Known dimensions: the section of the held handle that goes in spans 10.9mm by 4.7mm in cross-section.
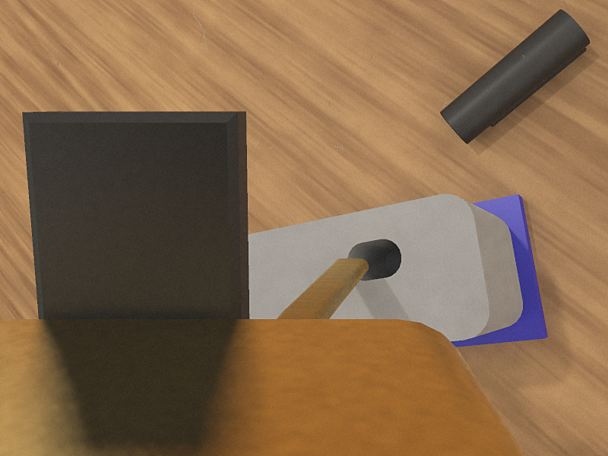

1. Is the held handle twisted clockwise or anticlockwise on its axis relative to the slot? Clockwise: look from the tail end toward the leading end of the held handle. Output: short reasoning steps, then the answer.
Across its leading end, its midline runs from (344, 262) to (364, 263)
Matched to the slot, that would run from (344, 264) to (364, 261)
So it's rolled about 11° clockwise
=> clockwise
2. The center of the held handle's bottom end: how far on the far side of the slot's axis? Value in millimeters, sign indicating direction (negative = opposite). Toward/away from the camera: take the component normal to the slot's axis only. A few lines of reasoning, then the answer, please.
Leading end at (354, 262), slot at (373, 259)
Gap along the axis ≈ 3.1 mm
Pushed straight in, it lands at (358, 263)
Its miss has a component of 15.3 px further from the camera
Scale that way ≈ 2.93 px/mm
Offset = 15.3 / 2.93 = 5.2 mm
=> 5.2
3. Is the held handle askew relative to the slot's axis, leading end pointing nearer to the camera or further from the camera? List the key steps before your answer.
Leading end at (354, 262)
50 mm back along its center line: (309, 311)
If it were straight, that would be at (274, 255)
The difference has a component of 34.6 px nearer to the camera
At about 3.61 px/mm, that's 34.6 / 3.61 = 9.6 mm
Its tail end leans asin(9.6 / 50) = 11° that way, so its leading end points further from the camera
=> further
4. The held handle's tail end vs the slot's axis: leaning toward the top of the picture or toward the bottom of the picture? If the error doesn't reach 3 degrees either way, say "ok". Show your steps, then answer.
Leading end at (354, 262)
50 mm back along its center line: (309, 311)
If it were straight, that would be at (274, 255)
The difference has a component of 52.0 px toward the bottom of the picture
At about 4.12 px/mm, that's 52.0 / 4.12 = 12.6 mm
Its tail end leans asin(12.6 / 50) = 15° that way, so its leading end points toward the top of the picture
=> down
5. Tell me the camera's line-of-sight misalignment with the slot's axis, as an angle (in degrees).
21
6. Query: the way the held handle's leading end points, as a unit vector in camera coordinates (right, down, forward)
[0.30, -0.17, 0.94]
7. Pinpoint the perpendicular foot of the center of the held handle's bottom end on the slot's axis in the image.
(370, 259)
